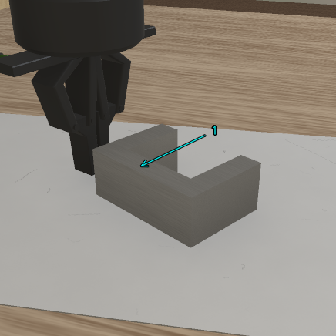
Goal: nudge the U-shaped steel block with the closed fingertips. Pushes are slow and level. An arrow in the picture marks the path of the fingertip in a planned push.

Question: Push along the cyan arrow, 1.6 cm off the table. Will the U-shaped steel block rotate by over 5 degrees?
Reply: Yes.
